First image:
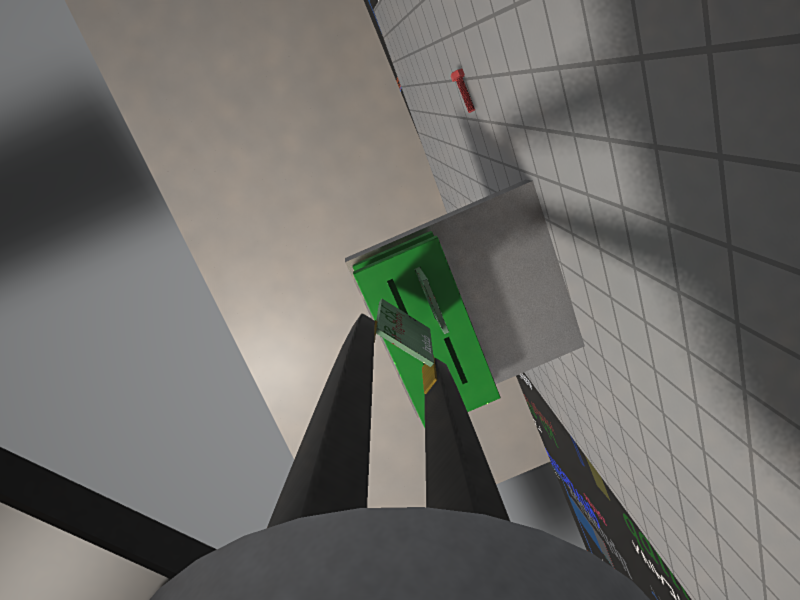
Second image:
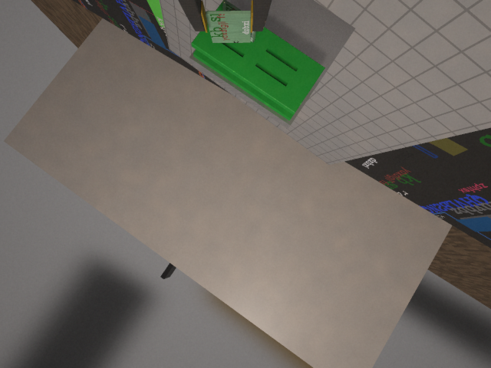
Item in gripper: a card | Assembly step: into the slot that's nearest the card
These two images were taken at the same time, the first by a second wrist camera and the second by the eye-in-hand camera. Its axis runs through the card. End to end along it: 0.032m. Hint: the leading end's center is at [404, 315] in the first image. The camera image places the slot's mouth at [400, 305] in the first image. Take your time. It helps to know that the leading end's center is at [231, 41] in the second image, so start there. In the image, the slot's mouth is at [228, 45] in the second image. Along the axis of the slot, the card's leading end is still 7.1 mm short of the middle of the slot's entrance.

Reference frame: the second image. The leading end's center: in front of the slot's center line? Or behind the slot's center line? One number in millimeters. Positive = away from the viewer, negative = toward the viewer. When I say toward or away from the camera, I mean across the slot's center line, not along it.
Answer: -1.3

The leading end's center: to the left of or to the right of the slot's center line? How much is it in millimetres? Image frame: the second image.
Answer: 2.0 mm right

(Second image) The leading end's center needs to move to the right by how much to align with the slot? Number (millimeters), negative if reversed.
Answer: -2.0

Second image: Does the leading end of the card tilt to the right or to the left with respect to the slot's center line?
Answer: Right

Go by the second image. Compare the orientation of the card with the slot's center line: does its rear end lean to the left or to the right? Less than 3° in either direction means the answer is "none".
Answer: Left

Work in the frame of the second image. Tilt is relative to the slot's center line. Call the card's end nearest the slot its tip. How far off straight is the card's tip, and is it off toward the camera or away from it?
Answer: 6°, away from the camera

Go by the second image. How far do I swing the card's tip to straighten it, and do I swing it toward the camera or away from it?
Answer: 6°, toward the camera

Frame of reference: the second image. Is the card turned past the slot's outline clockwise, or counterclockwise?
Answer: counterclockwise

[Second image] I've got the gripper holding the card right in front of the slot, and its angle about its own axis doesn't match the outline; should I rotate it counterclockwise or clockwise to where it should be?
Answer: Rotate it 34° clockwise.

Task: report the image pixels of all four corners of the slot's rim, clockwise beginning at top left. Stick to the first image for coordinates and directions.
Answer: [386, 281], [392, 278], [414, 328], [408, 331]

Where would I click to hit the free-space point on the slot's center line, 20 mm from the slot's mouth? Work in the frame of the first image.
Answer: [406, 320]

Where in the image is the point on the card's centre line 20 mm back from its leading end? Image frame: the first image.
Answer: [404, 334]

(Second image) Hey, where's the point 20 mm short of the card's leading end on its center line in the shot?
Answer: [229, 24]

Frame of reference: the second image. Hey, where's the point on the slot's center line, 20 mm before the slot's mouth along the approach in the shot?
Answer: [228, 26]

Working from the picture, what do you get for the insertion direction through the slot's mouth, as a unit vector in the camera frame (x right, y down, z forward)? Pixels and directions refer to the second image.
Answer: [-0.07, 0.10, 0.99]

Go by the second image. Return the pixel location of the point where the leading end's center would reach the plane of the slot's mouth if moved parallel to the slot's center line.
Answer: [231, 47]

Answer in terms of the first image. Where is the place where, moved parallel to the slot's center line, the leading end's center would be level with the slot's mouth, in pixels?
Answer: [402, 310]
